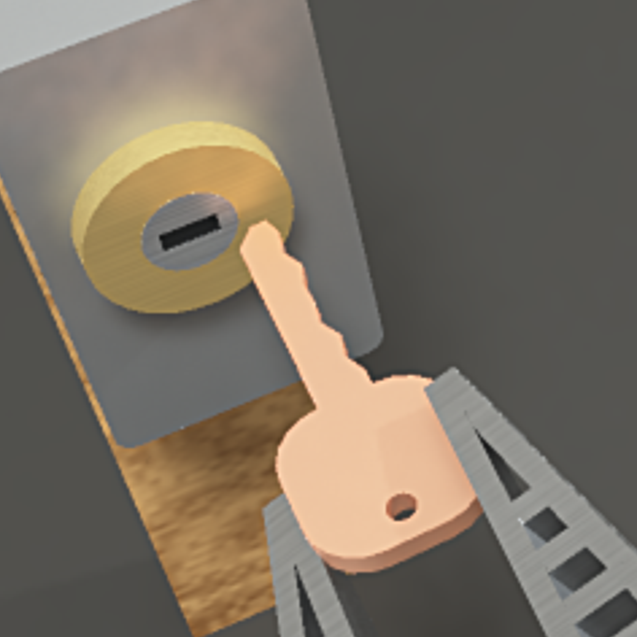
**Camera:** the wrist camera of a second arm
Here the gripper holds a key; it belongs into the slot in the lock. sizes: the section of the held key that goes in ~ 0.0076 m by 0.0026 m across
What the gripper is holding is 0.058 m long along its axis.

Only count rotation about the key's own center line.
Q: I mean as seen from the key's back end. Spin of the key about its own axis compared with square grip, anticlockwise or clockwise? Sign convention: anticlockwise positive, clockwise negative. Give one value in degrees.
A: -19.0
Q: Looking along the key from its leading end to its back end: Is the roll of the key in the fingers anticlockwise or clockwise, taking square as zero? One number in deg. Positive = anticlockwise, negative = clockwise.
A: 19.0
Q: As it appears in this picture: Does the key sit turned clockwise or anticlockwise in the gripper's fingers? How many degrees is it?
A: clockwise, 19.0°
